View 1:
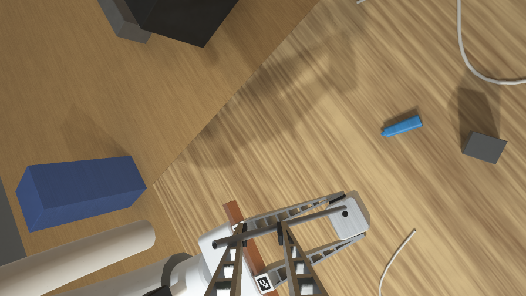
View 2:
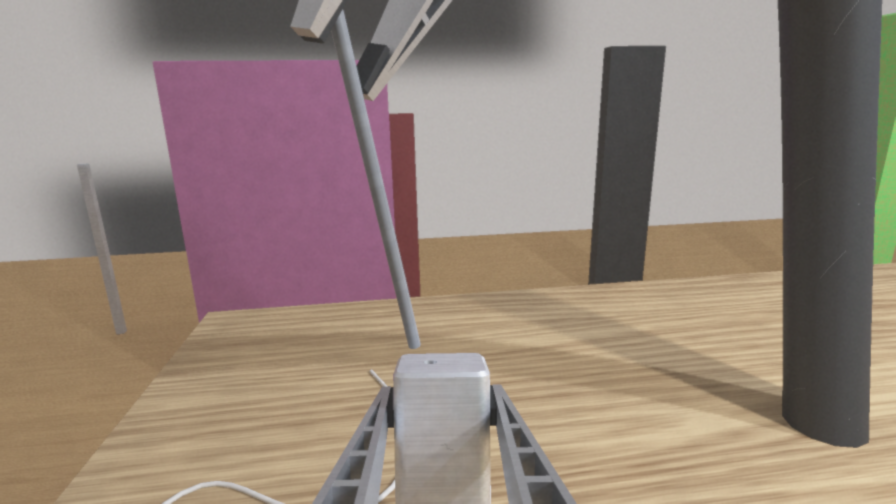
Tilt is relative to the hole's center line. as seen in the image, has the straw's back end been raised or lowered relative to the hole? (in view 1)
it's been lowered.

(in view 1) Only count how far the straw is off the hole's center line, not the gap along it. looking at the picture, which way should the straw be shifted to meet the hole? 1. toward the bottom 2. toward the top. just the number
1

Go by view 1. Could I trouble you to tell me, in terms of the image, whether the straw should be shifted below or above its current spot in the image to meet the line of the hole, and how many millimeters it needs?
Below, 6.0 mm

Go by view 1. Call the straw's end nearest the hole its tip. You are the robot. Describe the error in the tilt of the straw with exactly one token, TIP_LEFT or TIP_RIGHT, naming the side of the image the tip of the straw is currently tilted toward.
TIP_RIGHT

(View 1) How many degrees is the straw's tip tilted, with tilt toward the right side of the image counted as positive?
24°

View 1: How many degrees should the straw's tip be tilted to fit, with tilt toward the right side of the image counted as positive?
-24°
